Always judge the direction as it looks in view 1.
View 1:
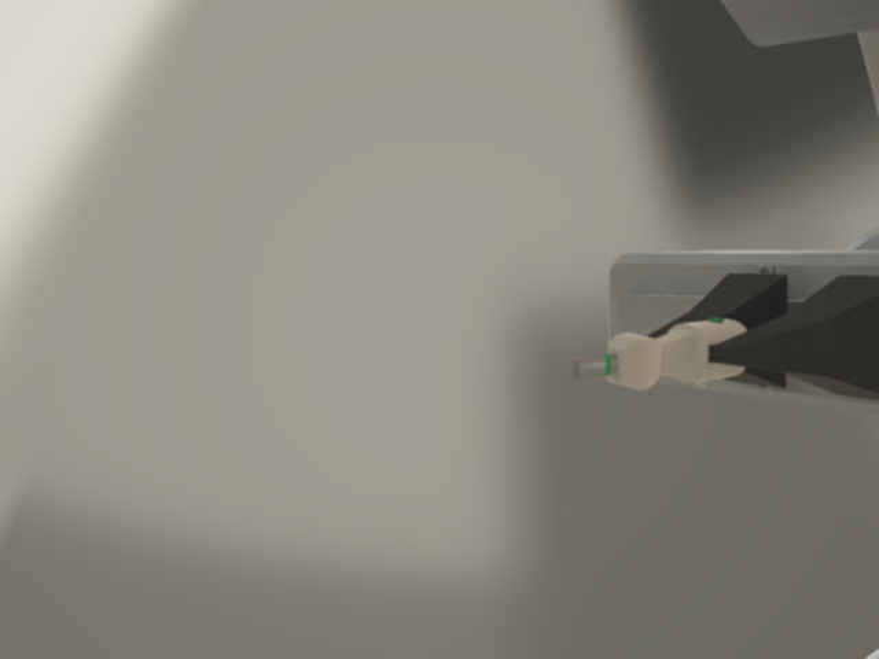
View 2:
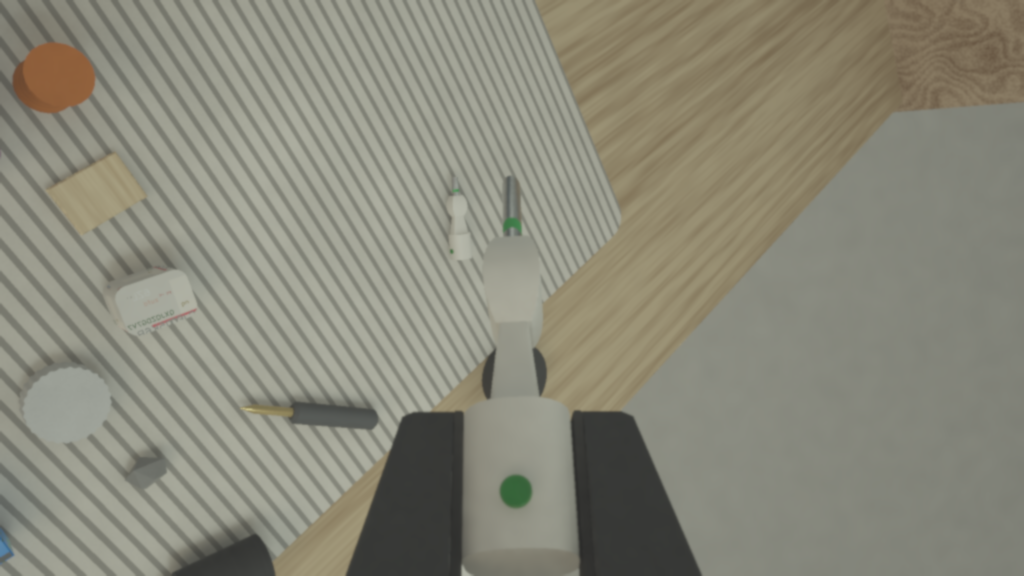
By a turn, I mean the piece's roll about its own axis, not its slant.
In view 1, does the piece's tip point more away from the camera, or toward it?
toward

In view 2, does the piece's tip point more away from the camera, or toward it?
away
